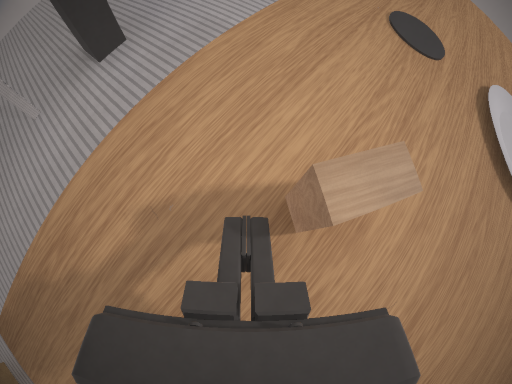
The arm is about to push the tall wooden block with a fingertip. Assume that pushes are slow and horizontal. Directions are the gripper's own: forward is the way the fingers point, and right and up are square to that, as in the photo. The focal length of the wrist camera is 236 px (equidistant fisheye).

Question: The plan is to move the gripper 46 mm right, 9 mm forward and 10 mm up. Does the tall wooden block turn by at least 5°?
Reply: No

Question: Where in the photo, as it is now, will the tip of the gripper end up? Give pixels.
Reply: [322, 202]

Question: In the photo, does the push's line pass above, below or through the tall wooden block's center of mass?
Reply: Through it
